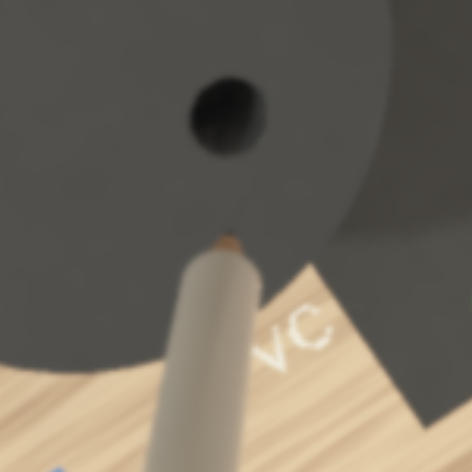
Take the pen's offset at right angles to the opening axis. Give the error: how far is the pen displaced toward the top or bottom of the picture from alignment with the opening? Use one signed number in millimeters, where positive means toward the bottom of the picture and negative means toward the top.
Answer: +8.3 mm

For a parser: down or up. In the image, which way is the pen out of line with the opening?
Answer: down

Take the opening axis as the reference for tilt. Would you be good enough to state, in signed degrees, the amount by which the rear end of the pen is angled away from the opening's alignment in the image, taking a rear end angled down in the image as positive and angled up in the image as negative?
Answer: +7°

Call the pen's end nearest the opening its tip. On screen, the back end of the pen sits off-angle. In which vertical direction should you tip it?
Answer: Up

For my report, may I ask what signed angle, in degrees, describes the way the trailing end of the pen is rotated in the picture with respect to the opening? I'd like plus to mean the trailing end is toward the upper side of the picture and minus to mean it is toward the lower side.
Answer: -7°

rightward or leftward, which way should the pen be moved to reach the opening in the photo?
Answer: rightward

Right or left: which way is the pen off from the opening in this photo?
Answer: It's off to the left.

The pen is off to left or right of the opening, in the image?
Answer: Left

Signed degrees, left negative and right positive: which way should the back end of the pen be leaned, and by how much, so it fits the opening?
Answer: +13°

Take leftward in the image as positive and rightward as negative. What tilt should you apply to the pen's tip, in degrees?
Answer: 13°
